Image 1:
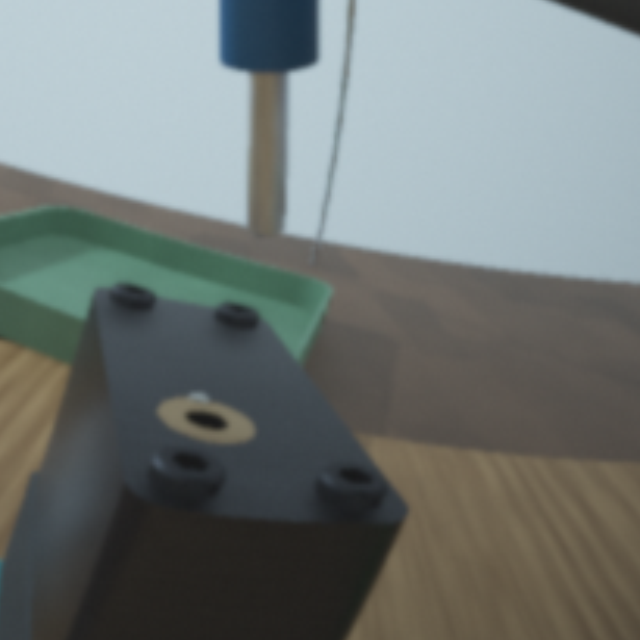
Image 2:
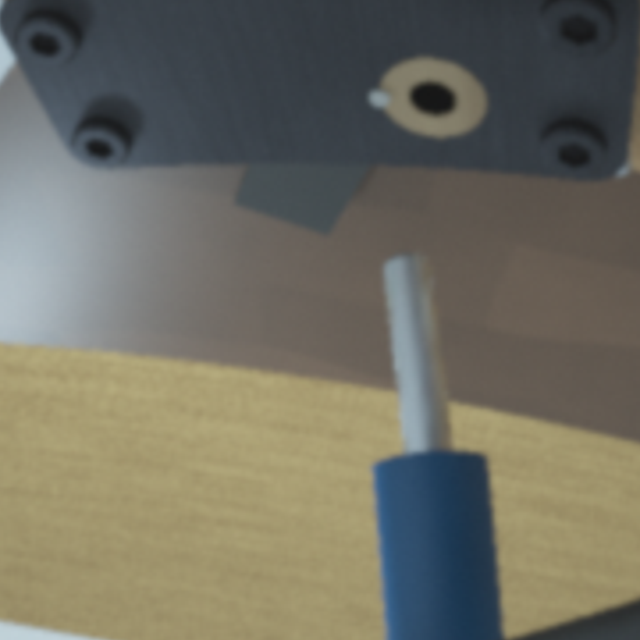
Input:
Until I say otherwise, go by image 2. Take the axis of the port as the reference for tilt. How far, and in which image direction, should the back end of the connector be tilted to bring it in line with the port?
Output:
15.5° to the left
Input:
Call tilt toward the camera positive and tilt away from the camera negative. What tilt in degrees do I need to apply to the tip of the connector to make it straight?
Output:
-14.3°
